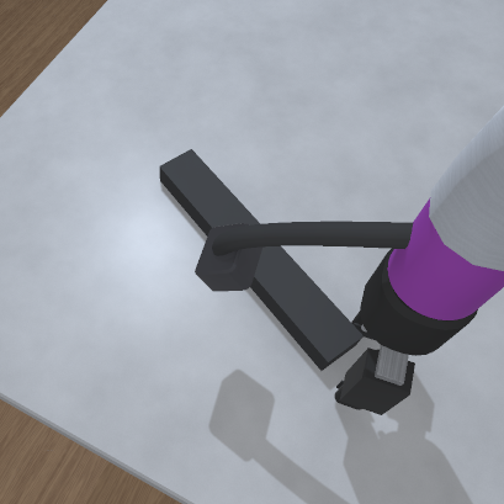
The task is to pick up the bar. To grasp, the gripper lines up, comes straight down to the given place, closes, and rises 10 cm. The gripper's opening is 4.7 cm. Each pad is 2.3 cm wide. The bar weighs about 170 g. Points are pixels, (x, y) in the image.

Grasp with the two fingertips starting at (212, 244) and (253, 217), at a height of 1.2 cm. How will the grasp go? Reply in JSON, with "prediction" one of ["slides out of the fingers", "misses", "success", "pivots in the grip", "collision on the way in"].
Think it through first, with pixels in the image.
Way in: clear.
The fingers overlap it by 1.0 cm from their tips.
Width at the pads: 3.7 cm
Once gripped, the pads press on it head-on.
Weight: about 170 g
Center of mass: (250, 249), 2.4 cm horizontally from the middle of where it's gripped
The pads can hold that.
Answer: {"prediction": "success"}
